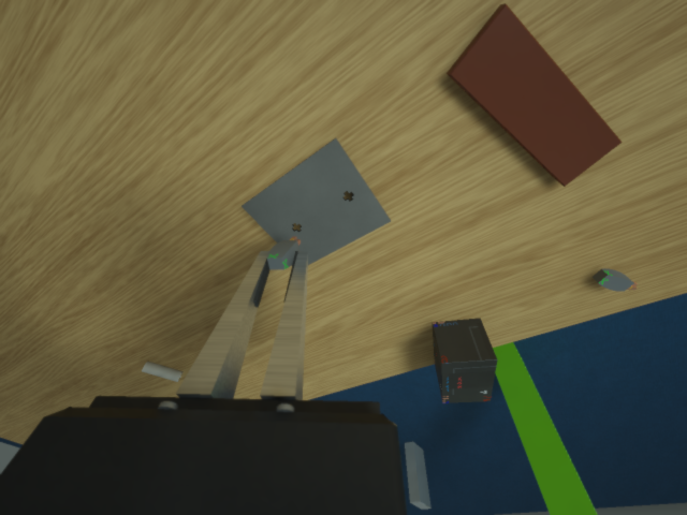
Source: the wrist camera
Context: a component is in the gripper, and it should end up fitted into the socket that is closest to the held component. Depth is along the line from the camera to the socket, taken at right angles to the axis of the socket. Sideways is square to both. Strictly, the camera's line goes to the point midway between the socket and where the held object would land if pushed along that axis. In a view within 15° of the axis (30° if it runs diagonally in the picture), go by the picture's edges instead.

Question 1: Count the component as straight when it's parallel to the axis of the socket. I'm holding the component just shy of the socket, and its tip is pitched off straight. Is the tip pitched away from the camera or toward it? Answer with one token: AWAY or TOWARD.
AWAY
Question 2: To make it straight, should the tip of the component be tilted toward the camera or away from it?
The tip should be tilted 6° toward the camera.
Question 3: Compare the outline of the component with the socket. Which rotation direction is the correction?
Counterclockwise
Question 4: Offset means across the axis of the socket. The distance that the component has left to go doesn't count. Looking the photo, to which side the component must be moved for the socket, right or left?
Left
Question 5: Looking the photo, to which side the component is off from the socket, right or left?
Right
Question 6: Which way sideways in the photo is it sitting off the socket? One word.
right
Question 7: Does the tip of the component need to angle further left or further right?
Further left
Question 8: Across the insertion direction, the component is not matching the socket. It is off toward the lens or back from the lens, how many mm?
Toward the lens, 5.5 mm.
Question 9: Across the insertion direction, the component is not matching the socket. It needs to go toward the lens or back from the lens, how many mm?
Back from the lens, 5.5 mm.
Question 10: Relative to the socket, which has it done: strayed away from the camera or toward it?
toward
